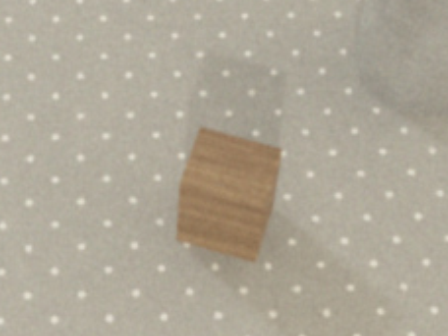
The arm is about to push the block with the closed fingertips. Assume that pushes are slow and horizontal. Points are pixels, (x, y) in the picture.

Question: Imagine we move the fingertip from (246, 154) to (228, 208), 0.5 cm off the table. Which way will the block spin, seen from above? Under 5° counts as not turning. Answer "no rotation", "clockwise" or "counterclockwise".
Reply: no rotation

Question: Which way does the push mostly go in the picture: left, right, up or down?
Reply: down
